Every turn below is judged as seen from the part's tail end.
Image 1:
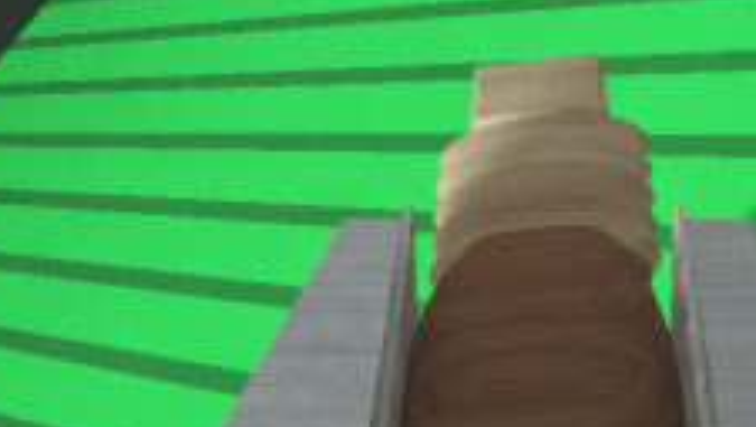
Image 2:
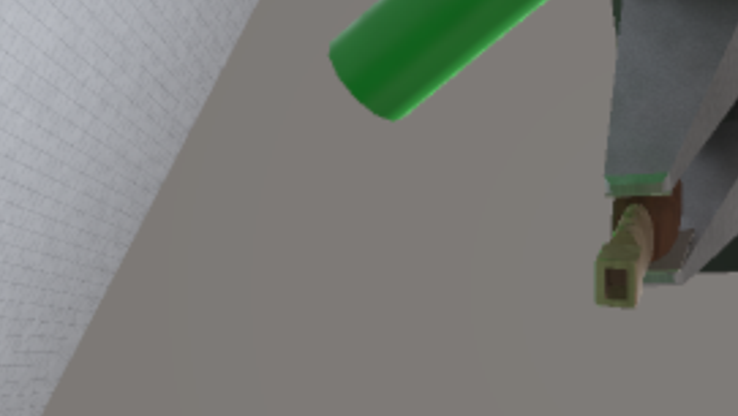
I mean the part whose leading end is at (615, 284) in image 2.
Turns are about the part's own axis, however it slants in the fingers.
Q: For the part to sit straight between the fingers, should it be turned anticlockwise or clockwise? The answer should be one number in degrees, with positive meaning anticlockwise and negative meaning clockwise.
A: -8
